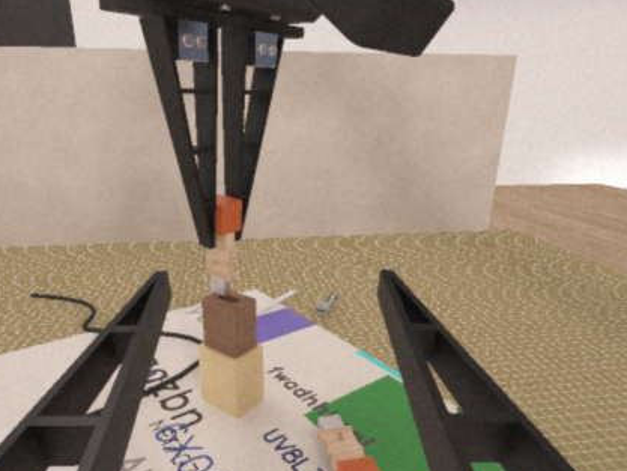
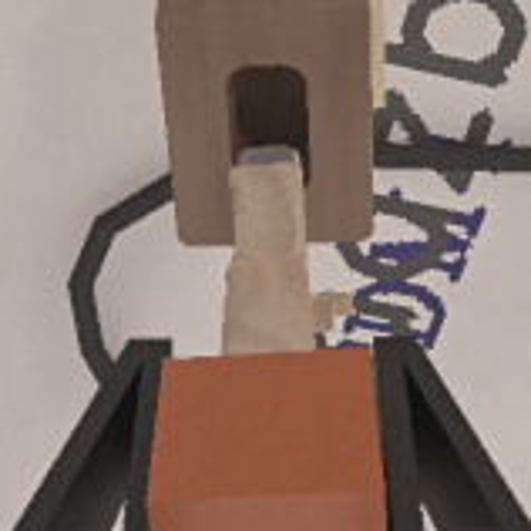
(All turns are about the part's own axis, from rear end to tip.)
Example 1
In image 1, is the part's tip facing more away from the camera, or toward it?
away
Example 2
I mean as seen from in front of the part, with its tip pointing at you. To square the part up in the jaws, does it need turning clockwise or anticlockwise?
anticlockwise
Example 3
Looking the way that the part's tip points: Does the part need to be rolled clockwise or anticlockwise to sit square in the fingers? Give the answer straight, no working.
clockwise
